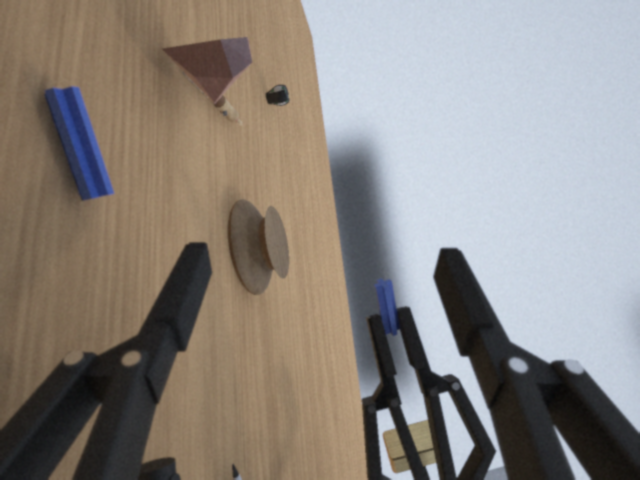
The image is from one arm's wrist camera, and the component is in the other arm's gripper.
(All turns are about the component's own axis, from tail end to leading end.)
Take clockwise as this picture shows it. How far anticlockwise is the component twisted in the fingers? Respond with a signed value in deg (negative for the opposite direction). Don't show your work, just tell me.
10
